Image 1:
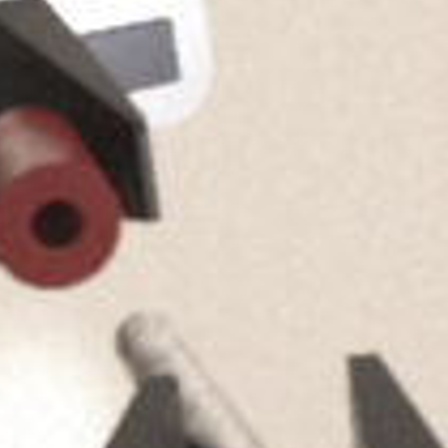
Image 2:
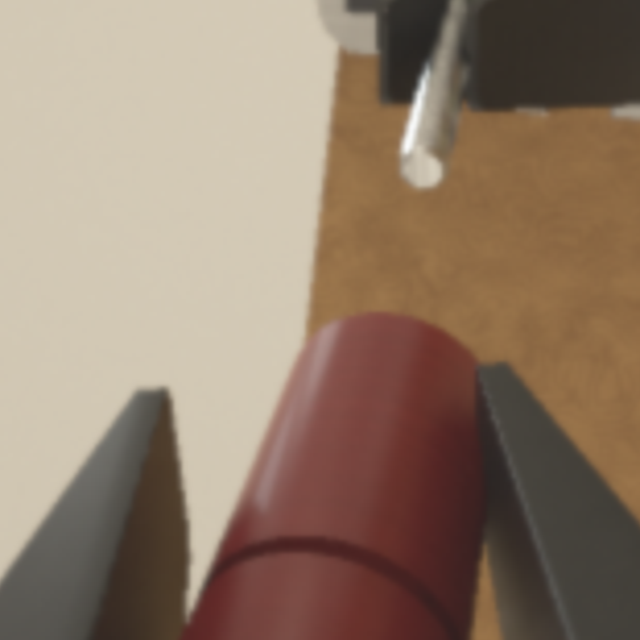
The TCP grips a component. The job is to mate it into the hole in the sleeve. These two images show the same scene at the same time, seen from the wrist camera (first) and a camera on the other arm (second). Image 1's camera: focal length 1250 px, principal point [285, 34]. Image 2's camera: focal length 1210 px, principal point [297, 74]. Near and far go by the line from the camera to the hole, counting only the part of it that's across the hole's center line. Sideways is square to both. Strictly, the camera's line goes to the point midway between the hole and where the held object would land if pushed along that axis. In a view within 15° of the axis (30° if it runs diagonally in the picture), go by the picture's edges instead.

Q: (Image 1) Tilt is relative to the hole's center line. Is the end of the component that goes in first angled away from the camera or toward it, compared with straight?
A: away
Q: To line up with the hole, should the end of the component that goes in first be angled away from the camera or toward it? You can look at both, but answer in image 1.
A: toward
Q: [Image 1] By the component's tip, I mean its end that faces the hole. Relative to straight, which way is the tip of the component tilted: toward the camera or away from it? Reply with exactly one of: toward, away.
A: away
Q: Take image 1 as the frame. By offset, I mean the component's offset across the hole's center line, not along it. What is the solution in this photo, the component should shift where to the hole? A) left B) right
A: A
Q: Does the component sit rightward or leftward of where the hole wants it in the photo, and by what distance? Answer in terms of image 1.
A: Rightward, 3.1 mm
